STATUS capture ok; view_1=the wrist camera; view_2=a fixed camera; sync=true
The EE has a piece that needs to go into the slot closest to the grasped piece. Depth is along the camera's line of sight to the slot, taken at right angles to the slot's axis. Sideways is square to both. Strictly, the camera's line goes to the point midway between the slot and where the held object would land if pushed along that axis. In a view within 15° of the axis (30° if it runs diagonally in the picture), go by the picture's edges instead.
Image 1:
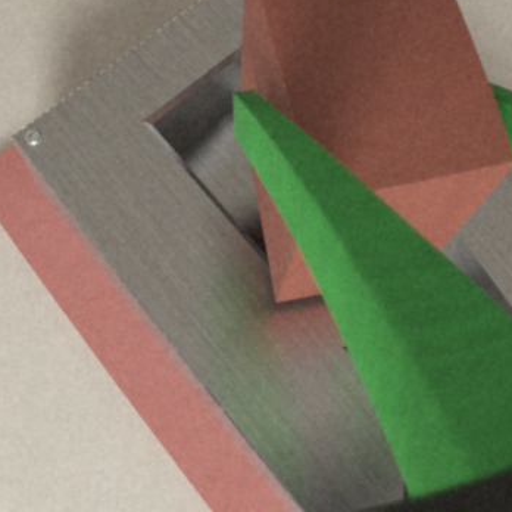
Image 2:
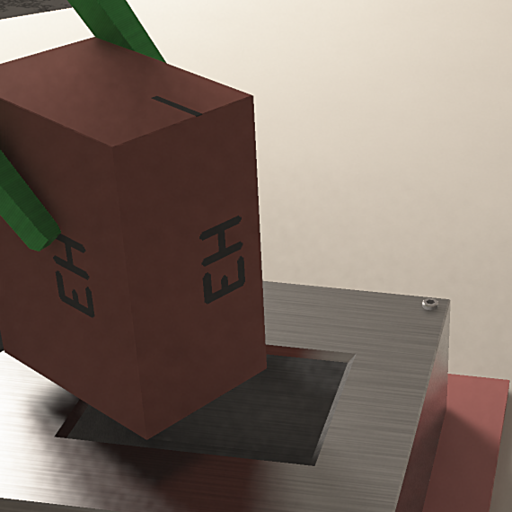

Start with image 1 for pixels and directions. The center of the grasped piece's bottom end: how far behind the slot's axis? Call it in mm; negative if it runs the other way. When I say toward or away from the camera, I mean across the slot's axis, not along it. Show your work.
Image 1: bottom at (326, 190), slot at (276, 149)
Image 2: bottom at (135, 361), slot at (213, 392)
Let g be the gap along the axis, d the offset away from image 1's camera, and s the offset to the right in image 1
s ≈ 17.7 mm
In image 1 it looks -8.3 mm out along the axis: 0.41 g + 0.91 d - 0.09 s = -8.3
In image 2 it looks 10.6 mm out along the axis: 0.81 g - 0.57 d - 0.12 s = 10.6
Solving: g = 8.0 mm, d = -11.0 mm
Answer: -11.0
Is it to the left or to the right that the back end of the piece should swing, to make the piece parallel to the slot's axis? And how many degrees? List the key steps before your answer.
Bottom at (326, 190)
50 mm back along its center line: (355, 109)
If it were straight, that would be at (358, 110)
The difference has a component of 2.3 px to the left
At about 4.37 px/mm, that's 2.3 / 4.37 = 0.5 mm
Its back end leans asin(0.5 / 50) = 1° that way, so its bottom points to the right
Answer: right, 1°
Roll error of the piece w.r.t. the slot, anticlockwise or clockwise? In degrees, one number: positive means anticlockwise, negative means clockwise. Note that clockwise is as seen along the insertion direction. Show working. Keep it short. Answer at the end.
Across its bottom, its midline runs from (257, 203) to (393, 177)
Matched to the slot, that would run from (273, 235) to (376, 146)
So it's rolled about 30° clockwise
Answer: -30
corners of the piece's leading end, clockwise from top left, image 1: (238, 111), (368, 88), (417, 274), (275, 302)
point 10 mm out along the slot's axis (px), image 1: (279, 135)
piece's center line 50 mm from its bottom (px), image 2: (115, 192)
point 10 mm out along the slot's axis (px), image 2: (210, 362)
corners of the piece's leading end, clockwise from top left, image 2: (4, 353), (126, 294), (266, 368), (146, 440)
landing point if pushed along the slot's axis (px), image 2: (138, 384)
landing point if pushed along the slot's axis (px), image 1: (323, 199)
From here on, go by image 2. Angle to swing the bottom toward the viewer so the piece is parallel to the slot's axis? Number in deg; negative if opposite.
0
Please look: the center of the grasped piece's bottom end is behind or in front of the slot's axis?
behind
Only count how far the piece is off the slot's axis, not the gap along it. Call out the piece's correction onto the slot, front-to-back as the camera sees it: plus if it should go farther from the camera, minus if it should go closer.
-8.0 mm
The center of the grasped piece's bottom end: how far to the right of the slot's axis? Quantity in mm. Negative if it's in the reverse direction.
-19.2
